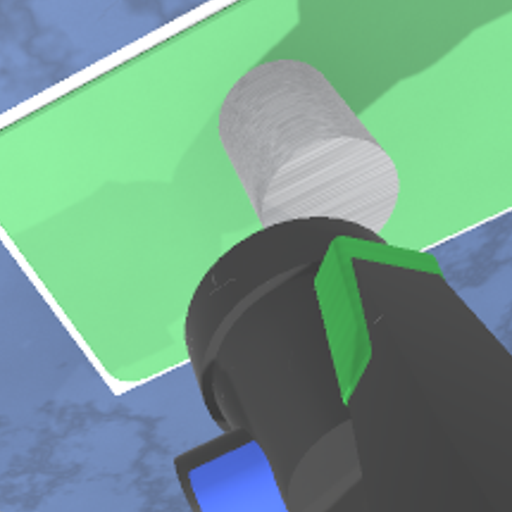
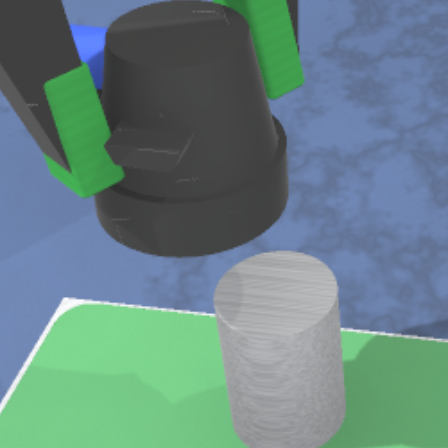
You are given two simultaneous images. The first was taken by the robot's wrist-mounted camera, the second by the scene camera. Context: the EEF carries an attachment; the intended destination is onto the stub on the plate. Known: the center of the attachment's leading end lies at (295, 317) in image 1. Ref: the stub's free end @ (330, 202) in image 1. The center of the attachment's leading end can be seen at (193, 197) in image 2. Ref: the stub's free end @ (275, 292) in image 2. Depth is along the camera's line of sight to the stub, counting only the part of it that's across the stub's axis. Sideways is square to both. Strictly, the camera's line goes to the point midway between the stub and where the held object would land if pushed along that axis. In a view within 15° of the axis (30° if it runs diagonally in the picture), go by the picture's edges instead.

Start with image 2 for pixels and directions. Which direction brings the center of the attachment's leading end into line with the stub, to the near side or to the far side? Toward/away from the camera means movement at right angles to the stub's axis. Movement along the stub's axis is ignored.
Near side
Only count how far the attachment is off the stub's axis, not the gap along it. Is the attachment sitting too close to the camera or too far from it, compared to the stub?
Too far
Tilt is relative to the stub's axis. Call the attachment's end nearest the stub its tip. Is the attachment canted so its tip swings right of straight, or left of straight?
Left
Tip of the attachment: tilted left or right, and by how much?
Left by 3°
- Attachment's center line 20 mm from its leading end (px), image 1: (339, 399)
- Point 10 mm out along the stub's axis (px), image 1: (349, 232)
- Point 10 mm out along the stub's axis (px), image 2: (271, 254)
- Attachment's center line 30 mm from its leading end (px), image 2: (180, 59)
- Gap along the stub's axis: 22.9 mm
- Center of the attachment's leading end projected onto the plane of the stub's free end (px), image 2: (207, 286)
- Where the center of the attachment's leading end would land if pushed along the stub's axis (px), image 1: (258, 239)
